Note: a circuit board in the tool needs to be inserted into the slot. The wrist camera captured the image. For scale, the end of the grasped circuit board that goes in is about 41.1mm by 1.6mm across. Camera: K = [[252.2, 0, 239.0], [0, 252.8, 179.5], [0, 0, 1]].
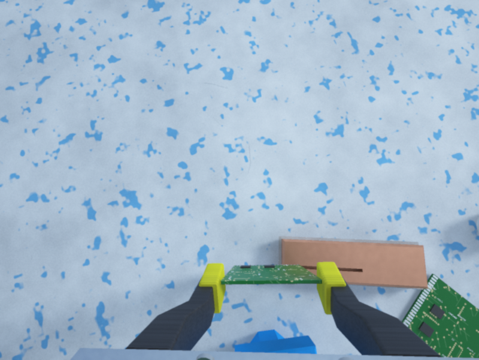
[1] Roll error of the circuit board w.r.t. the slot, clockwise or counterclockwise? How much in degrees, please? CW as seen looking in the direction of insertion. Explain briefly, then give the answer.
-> Across its leading end, its midline runs from (234, 266) to (298, 265)
Matched to the slot, that would run from (234, 264) to (298, 267)
So it's rolled about 4° counterclockwise
Final answer: Counterclockwise, 4°

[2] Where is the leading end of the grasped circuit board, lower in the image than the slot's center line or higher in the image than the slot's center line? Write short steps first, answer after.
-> Leading end at (266, 266), slot at (328, 268)
Gap along the axis ≈ 4.2 mm
Pushed straight in, it lands at (266, 265)
Its miss has a component of 2.6 px up in the image
Scale that way ≈ 1.62 px/mm
Offset = 2.6 / 1.62 = 1.6 mm
Final answer: Higher

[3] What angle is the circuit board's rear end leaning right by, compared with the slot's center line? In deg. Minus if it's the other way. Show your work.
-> Leading end at (266, 266)
50 mm back along its center line: (269, 278)
If it were straight, that would be at (267, 280)
The difference has a component of 2.1 px right
At about 2.25 px/mm, that's 2.1 / 2.25 = 0.9 mm
Its rear end leans asin(0.9 / 50) = 1° that way, so its leading end points left
Final answer: 1
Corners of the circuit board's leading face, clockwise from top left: (234, 265), (298, 264), (298, 267), (234, 267)
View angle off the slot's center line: 15°
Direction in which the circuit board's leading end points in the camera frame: [0.07, 0.22, 0.97]
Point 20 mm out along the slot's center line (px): (337, 273)
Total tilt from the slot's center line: 1°
